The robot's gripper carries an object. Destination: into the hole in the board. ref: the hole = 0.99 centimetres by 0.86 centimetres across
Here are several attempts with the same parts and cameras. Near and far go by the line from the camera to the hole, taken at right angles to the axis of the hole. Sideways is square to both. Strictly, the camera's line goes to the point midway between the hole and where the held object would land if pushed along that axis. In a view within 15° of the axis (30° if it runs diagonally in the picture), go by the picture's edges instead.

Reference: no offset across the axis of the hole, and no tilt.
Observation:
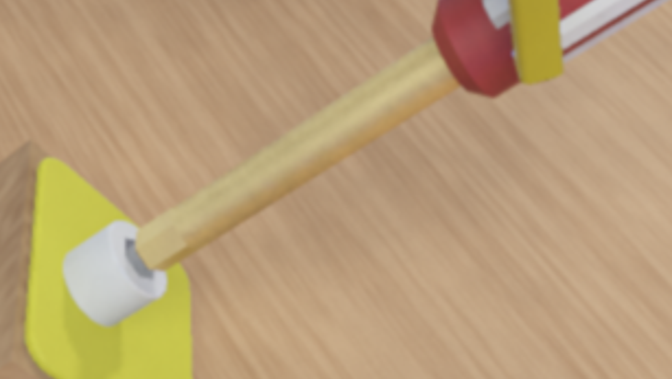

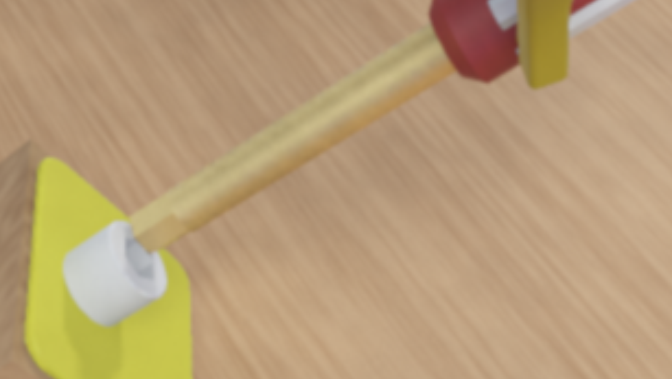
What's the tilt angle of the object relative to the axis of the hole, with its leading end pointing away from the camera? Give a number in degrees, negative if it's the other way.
-3

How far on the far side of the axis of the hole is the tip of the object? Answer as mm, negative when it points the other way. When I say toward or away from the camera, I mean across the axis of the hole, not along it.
4.5

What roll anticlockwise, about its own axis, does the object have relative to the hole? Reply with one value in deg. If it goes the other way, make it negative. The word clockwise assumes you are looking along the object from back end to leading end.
18

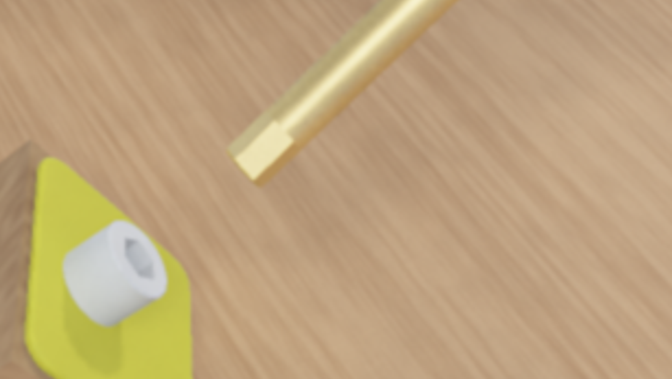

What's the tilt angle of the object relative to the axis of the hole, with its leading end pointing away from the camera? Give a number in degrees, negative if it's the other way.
-18

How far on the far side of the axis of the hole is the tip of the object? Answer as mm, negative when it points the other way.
-3.0

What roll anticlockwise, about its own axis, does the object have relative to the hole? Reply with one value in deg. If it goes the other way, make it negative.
0

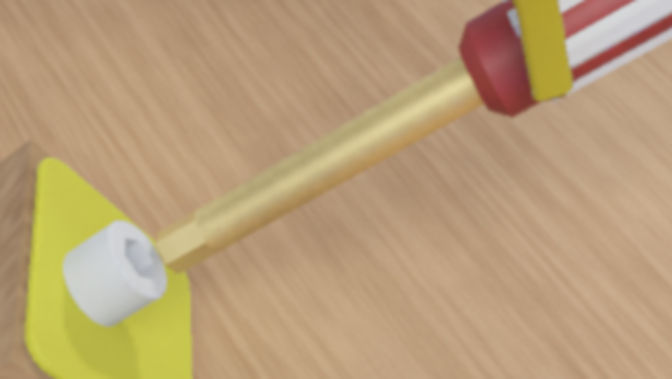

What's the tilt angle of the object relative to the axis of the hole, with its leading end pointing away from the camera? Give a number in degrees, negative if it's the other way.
-7

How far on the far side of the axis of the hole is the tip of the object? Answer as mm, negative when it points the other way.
9.4

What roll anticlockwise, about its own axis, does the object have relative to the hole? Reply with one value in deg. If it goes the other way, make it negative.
-17

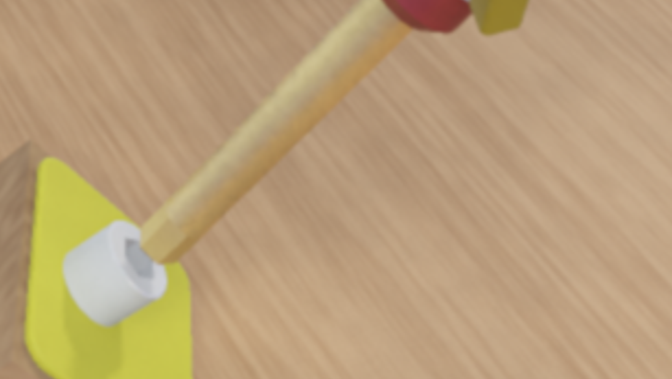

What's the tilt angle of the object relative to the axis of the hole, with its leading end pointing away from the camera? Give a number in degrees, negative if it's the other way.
10

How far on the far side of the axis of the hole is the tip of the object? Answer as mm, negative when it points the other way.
0.0

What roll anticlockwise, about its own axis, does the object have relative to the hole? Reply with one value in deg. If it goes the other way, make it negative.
2

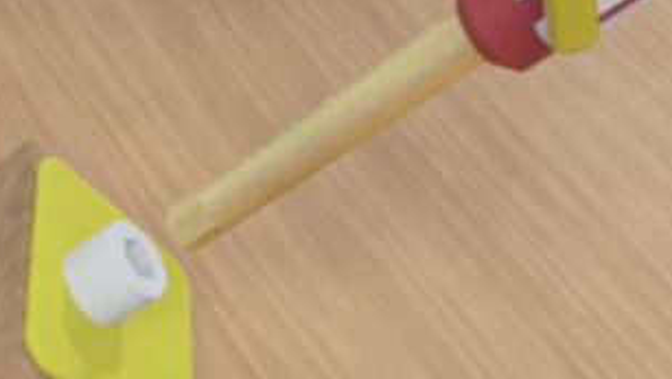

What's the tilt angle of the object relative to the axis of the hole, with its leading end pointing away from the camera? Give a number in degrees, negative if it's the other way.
9

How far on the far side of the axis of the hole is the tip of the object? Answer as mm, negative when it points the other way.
-0.1

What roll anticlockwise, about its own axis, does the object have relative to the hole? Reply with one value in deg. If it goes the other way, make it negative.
-2

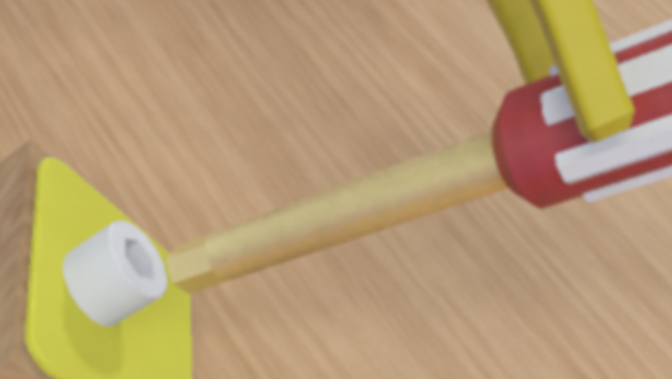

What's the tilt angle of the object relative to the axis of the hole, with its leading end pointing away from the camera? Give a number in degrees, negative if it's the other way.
11

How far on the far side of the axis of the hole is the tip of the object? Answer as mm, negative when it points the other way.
-4.3

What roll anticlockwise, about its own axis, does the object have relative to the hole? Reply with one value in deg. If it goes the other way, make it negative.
-23

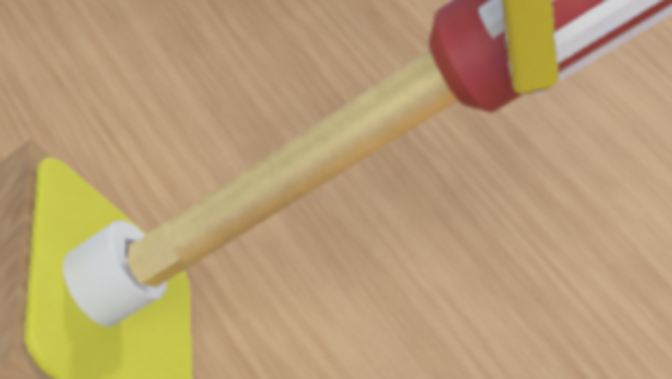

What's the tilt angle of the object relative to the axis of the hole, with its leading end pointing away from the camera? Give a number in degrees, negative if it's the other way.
0

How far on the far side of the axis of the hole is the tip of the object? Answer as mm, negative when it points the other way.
-5.3

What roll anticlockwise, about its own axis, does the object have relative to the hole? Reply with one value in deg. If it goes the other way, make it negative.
-5
